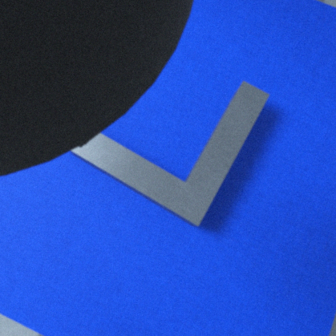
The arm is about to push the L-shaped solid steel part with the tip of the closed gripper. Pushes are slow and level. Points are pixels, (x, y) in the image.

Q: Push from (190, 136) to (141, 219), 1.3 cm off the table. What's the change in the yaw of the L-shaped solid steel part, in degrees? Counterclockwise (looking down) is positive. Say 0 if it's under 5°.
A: 0

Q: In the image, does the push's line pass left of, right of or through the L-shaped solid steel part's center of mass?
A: Through it

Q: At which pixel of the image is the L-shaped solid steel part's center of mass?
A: (178, 159)
